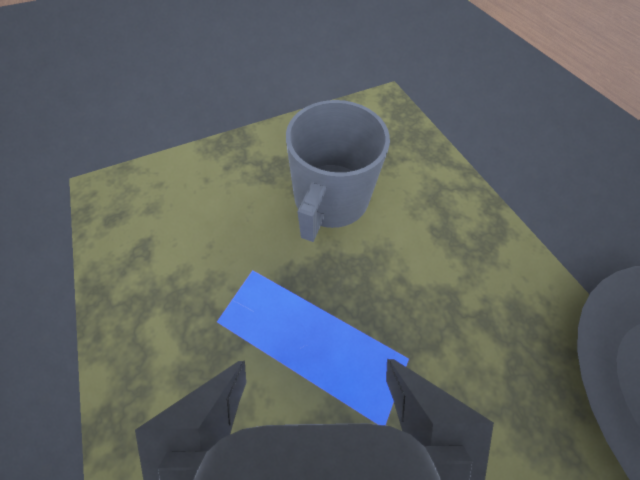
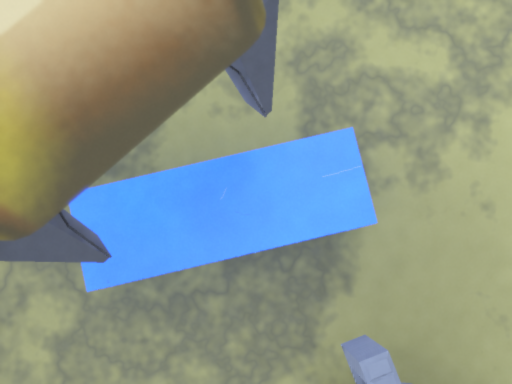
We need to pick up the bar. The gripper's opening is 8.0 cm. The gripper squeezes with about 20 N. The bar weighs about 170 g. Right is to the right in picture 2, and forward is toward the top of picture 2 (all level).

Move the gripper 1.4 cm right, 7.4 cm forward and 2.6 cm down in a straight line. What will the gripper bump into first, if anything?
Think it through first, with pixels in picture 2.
Path of the gripper's tip: (181, 176) to (220, 23)
Height above the table: 6.2 cm to 3.6 cm
Nothing is in the way.
Answer: Nothing
